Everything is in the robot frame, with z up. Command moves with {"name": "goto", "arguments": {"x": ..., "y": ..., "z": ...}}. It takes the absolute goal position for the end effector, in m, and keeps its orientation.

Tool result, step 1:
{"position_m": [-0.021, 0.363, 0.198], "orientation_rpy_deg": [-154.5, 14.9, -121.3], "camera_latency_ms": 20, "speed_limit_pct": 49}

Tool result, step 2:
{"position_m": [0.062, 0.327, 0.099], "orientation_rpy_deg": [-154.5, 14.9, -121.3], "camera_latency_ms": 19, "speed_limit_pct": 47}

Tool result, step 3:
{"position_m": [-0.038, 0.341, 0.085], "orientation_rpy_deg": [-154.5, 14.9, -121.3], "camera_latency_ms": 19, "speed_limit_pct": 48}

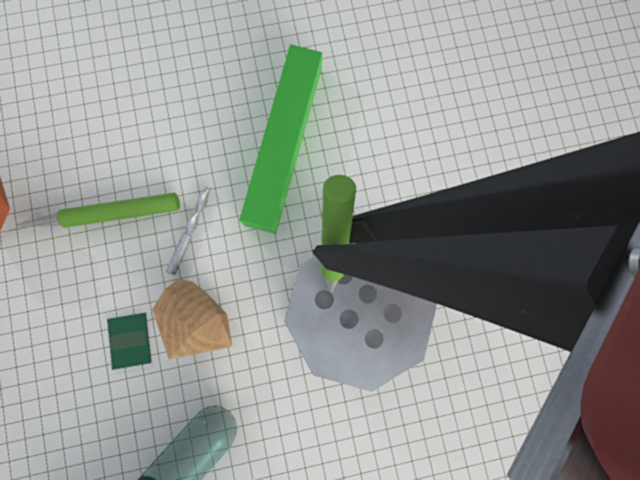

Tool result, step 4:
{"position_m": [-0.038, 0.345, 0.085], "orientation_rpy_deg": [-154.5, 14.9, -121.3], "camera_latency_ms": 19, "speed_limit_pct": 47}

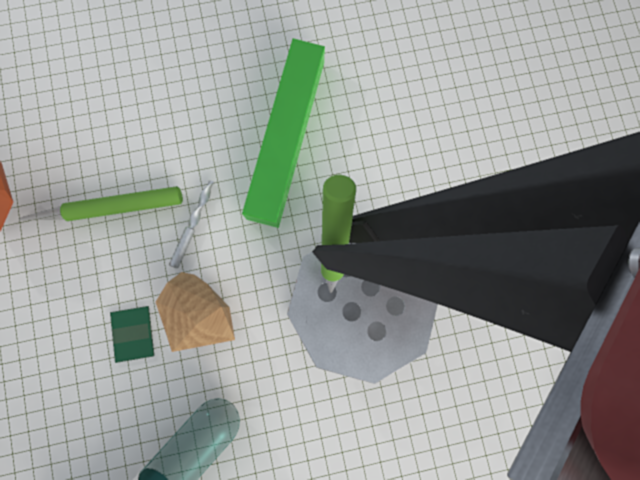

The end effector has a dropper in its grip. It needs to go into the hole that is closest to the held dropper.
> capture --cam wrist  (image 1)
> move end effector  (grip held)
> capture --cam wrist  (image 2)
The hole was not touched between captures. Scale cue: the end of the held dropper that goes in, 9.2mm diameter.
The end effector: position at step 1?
[-0.021, 0.363, 0.198]
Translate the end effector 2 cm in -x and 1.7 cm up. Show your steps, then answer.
Now at [-0.038, 0.345, 0.085]
Move by [-0.020, 0.000, 0.017]
x: -0.038 - 0.020 = -0.058
y: 0.345 + 0.000 = 0.345
z: 0.085 + 0.017 = 0.102
So: {"name": "goto", "arguments": {"x": -0.058, "y": 0.345, "z": 0.102}}
